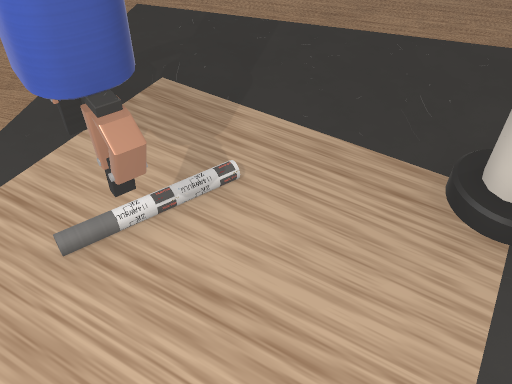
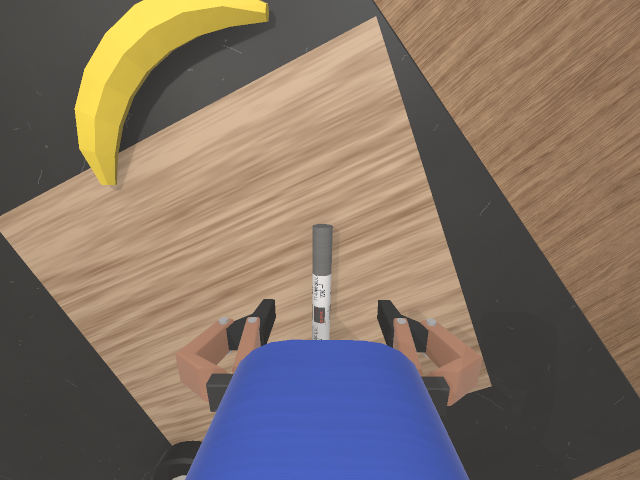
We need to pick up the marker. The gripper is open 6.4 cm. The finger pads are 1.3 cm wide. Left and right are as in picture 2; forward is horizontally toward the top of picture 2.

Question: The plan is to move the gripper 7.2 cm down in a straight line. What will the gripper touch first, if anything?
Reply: The table
